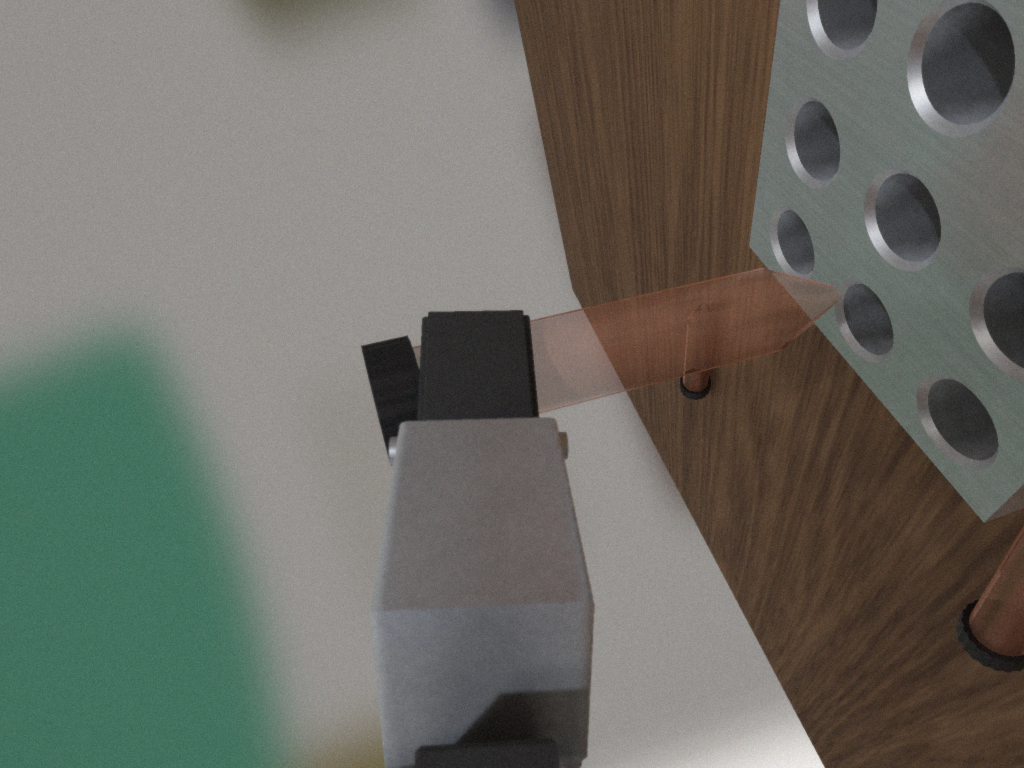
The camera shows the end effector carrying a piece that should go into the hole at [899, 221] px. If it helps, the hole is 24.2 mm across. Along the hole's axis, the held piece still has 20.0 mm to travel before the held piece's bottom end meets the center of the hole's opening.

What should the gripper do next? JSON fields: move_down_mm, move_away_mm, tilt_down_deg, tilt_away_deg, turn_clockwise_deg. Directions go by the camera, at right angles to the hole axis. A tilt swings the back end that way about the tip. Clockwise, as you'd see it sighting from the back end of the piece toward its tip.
{"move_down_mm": -12.3, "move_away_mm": -7.6, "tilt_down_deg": 6, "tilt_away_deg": 12, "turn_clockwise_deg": 0}
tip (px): x=830, y=294
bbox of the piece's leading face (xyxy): [822, 284, 838, 305]
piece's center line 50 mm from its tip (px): x=670, y=333
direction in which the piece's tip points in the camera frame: [0.95, -0.24, 0.21]
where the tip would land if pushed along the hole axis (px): x=897, y=270
